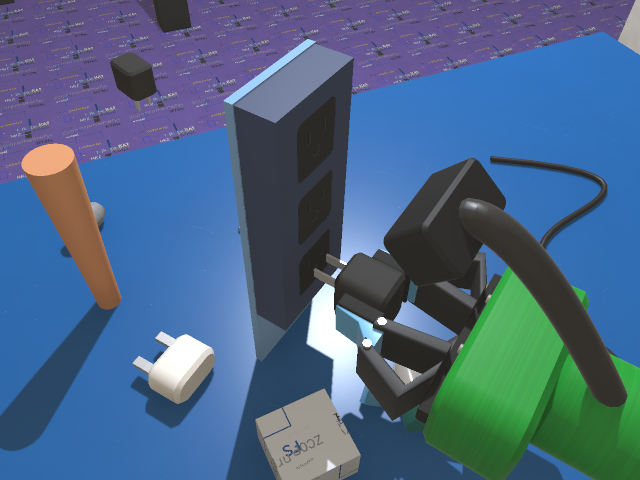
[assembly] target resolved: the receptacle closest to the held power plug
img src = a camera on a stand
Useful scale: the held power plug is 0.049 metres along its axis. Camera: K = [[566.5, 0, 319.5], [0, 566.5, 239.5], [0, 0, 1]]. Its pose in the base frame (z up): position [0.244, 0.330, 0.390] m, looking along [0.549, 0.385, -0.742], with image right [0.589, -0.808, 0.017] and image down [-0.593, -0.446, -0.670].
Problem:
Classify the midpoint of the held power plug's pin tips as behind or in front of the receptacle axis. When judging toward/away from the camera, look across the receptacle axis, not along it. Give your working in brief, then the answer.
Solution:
Tip at (320, 270), receptacle at (314, 262)
Gap along the axis ≈ 3.9 mm
Pushed straight in, it lands at (314, 267)
Its miss has a component of 2.1 px away from the viewer
Scale that way ≈ 0.59 px/mm
Offset = 2.1 / 0.59 = 3.6 mm
Final answer: behind
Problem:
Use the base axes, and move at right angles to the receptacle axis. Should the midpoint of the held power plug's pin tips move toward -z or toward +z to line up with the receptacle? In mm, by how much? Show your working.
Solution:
Move toward the bottom of the picture ≈ -2.3 mm, along [-0.82, -0.04, -0.57]
Move away from the viewer ≈ -3.6 mm, along [0.57, 0.03, -0.82]
z: -2.3 × -0.57 + -3.6 × -0.82 = 4.3 mm
Final answer: 4.3 mm +z
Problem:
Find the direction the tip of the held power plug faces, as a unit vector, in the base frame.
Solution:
[-0.05, 1.00, 0.00]
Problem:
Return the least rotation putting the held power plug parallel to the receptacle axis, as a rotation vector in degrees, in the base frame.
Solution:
[0, 0, 0]
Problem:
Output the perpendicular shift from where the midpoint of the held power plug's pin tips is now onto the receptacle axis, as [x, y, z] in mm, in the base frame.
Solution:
[-0.1, 0.0, 4.3]
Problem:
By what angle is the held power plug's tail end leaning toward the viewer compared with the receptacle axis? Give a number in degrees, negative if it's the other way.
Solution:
0
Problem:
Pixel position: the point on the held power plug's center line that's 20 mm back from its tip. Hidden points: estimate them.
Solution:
(349, 285)
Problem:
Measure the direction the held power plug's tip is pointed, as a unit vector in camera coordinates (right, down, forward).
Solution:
[-0.83, -0.42, 0.36]
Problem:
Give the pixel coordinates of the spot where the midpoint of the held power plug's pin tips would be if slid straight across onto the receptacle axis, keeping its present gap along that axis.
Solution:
(320, 265)
